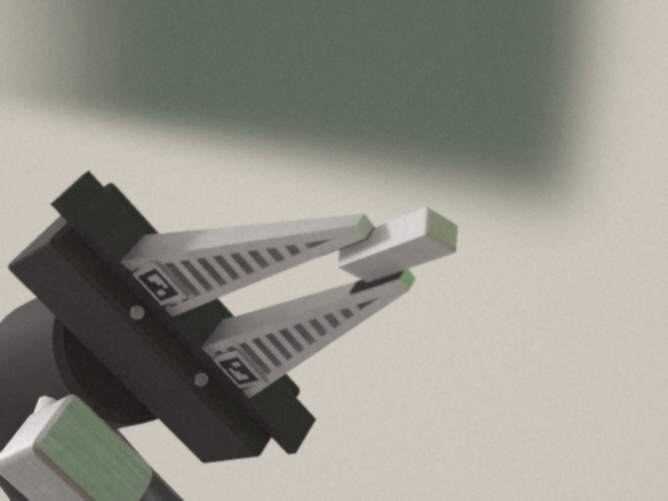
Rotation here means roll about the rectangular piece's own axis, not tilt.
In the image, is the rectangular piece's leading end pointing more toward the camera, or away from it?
Toward
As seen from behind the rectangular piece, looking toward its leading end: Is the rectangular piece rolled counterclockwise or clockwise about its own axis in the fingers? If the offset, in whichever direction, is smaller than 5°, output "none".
Clockwise
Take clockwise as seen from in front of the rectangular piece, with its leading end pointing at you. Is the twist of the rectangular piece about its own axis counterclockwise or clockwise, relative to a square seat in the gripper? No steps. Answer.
Counterclockwise
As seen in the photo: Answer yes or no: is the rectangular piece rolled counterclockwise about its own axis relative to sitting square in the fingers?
Yes
